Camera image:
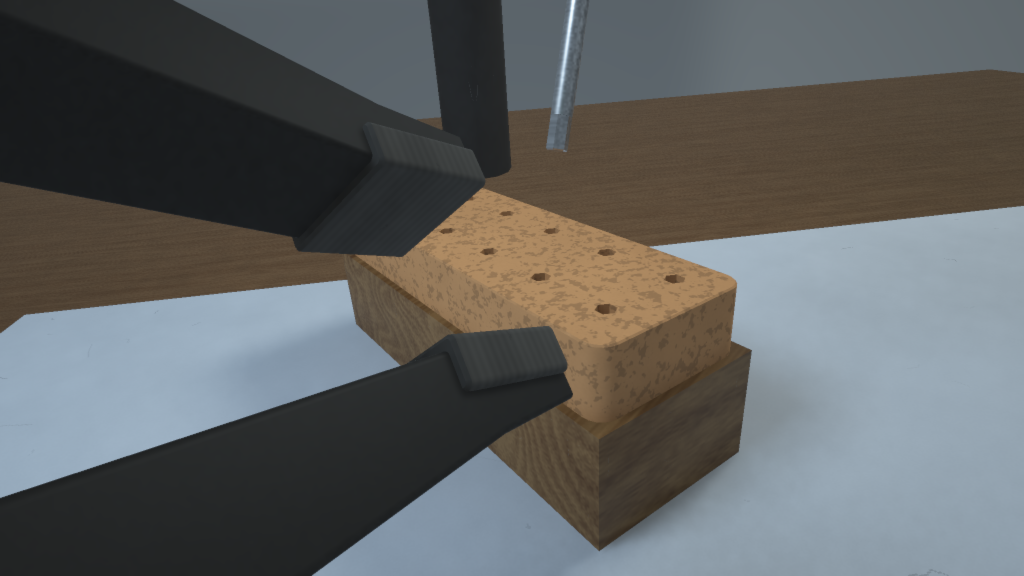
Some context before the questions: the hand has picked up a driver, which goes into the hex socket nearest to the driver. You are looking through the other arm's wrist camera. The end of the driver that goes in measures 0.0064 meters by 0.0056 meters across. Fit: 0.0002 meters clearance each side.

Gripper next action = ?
Swing the driver's upper end 11° left and 18° to the near side, pivoting on its tip. Shift the driver 6.4 mm left and 4.2 mm to the far side. Then guide it straight in.
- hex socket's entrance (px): [540, 276]
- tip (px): [556, 150]
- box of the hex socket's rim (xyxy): [530, 272, 550, 281]
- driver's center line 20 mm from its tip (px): [566, 80]
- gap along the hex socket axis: 42.4 mm
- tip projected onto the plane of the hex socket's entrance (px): [560, 281]
